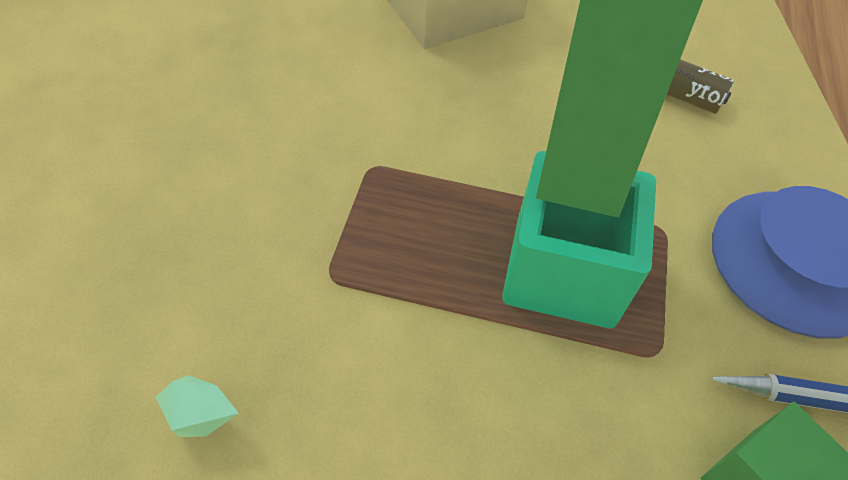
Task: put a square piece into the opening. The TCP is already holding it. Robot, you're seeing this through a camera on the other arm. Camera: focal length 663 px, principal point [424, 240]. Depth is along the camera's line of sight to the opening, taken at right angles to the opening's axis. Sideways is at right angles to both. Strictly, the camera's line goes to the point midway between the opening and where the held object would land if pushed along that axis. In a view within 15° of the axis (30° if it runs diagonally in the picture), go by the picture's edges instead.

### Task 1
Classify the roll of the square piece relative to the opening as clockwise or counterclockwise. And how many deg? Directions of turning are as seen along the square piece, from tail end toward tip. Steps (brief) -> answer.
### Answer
Across its tip, its midline runs from [543, 169] to [623, 187]
Matched to the opening, that would run from [542, 171] to [623, 186]
So it's rolled about 3° clockwise
Answer: Clockwise, 3 degrees

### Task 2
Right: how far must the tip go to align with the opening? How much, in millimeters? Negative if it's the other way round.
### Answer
4.9

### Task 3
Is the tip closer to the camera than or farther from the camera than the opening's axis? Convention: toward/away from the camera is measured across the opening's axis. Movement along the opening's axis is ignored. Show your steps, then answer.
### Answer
Tip at [583, 178], opening at [590, 208]
Gap along the axis ≈ 3.6 mm
Pushed straight in, it lands at [580, 186]
Its miss has a component of 17.0 px farther from the camera
Scale that way ≈ 2.61 px/mm
Offset = 17.0 / 2.61 = 6.5 mm
Answer: Farther

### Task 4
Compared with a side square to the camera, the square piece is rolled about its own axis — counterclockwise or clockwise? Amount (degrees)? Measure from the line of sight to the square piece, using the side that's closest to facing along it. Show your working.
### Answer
Across its tip, its midline runs from [543, 169] to [623, 187]
Square to the camera, that would run from [543, 168] to [623, 189]
So it's rolled about 3° counterclockwise
Answer: Counterclockwise, 3 degrees

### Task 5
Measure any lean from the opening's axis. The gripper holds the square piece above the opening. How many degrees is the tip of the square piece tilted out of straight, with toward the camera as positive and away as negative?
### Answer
+2°

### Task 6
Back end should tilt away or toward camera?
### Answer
toward

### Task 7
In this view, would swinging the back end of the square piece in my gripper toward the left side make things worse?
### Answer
Yes

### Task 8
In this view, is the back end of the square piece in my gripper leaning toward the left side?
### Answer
Yes
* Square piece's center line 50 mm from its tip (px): [627, 30]
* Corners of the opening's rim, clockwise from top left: [552, 167], [636, 184], [630, 252], [541, 233]
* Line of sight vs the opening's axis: 40 degrees
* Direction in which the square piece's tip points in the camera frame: [-0.02, 0.61, 0.79]
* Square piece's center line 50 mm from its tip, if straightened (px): [635, 38]
